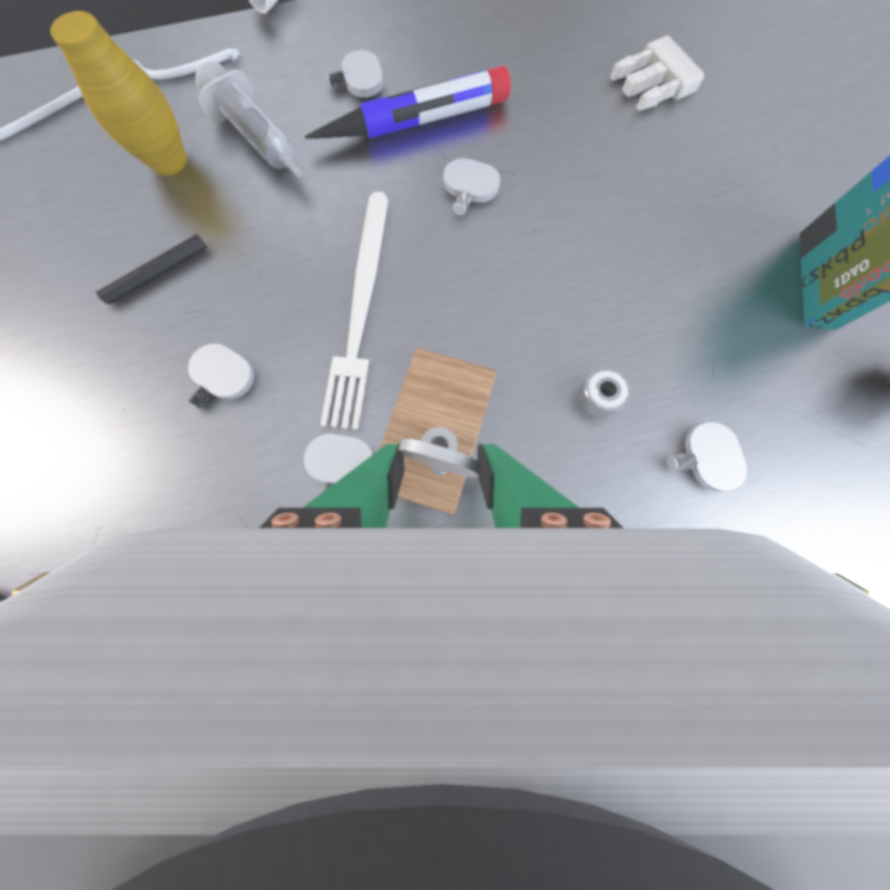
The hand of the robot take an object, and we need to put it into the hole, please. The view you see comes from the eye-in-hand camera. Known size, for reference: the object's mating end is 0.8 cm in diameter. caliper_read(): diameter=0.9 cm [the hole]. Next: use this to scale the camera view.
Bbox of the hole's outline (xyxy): [429, 435, 448, 454]
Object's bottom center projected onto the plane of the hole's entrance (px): [439, 467]
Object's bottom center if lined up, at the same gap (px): [438, 445]
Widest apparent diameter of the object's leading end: 17 px
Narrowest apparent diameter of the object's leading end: 16 px
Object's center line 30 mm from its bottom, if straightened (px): [439, 452]
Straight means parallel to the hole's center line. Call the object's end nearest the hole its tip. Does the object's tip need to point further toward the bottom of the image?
Yes
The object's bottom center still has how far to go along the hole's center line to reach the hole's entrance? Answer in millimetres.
Can't tell exactly from nearly end-on: roughly 0 to 9 mm. A side view would help.
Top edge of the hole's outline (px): [438, 435]
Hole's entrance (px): [438, 445]
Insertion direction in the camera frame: [0.00, 0.24, 0.97]
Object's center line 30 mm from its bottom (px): [439, 454]
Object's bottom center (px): [439, 467]
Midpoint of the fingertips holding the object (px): [440, 458]
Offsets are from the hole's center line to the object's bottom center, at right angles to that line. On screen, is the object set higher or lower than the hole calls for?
lower
